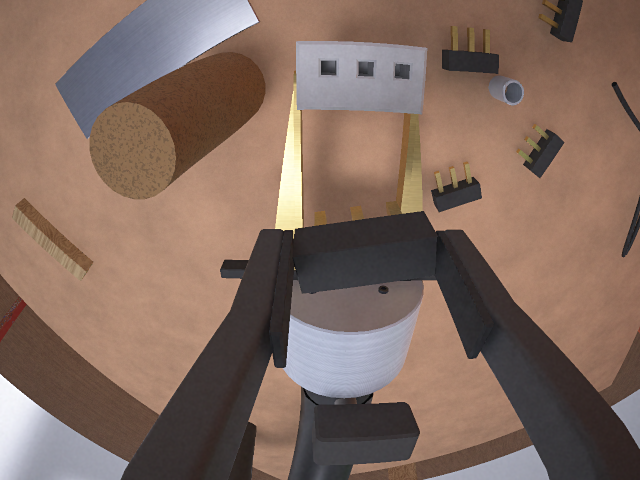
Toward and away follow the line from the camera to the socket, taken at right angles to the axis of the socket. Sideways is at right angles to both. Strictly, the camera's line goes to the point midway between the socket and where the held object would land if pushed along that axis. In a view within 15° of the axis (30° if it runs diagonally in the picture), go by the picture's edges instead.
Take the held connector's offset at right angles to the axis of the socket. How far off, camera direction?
40.6 mm too far from the camera.
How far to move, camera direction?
40.6 mm toward the camera.
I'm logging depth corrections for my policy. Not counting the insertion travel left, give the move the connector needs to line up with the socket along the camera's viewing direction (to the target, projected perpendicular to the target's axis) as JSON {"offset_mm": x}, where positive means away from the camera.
{"offset_mm": -40.6}
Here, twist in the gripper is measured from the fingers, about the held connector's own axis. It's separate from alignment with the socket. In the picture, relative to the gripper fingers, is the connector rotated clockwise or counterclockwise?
It's rotated counterclockwise.
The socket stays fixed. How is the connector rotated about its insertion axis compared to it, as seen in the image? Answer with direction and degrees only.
counterclockwise 9 degrees
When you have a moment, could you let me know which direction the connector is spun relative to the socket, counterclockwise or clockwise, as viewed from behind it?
Counterclockwise
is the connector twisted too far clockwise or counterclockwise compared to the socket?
counterclockwise
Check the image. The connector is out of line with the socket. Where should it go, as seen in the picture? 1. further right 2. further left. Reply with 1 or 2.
1
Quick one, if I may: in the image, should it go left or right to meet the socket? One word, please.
right
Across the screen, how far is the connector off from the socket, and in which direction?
21.0 mm to the left
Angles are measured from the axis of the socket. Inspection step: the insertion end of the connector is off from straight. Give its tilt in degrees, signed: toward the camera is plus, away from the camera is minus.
2°
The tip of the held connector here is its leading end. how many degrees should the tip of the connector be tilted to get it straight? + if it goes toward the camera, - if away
-2°
